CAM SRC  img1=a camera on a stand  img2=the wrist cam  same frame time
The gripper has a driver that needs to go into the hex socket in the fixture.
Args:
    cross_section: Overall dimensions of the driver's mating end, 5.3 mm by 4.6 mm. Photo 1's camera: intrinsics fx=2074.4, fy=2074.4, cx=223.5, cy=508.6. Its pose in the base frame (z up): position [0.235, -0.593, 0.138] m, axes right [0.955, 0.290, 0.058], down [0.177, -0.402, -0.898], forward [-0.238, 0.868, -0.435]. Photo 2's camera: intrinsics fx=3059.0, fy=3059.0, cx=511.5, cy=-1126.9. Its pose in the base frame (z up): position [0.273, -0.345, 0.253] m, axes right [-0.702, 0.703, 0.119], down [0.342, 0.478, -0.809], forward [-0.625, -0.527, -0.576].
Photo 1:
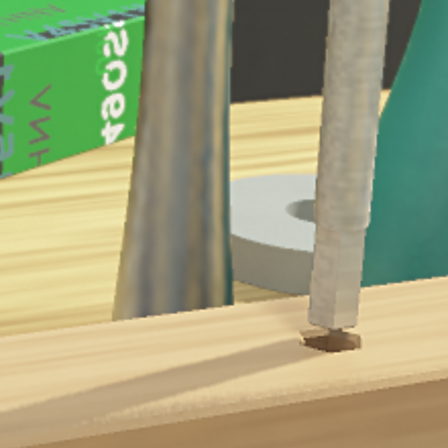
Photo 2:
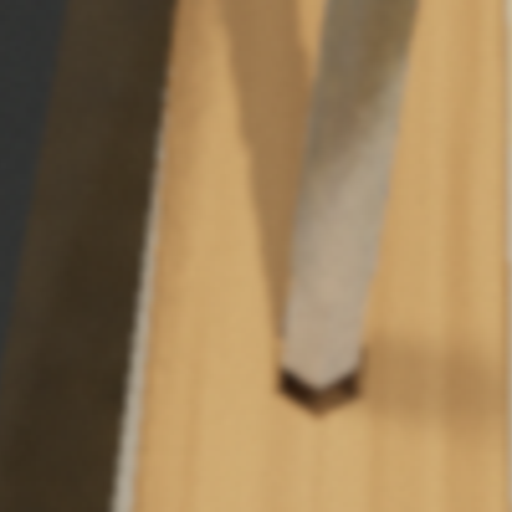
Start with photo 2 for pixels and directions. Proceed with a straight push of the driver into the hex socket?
Yes. It's lined up and straight, so guide it straight in.
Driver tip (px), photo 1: [332, 322]
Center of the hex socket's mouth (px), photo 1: [330, 340]
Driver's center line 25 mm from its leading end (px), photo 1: [354, 63]
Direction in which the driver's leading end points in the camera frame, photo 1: [-0.06, 0.90, 0.44]
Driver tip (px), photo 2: [319, 349]
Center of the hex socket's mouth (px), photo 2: [319, 365]
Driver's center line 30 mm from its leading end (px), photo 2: [362, 65]
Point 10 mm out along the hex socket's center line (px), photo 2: [333, 278]
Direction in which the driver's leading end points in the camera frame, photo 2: [-0.12, 0.81, 0.57]
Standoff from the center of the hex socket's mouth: 1.9 mm
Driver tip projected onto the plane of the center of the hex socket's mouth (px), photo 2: [317, 365]
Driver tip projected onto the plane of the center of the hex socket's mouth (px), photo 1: [330, 340]
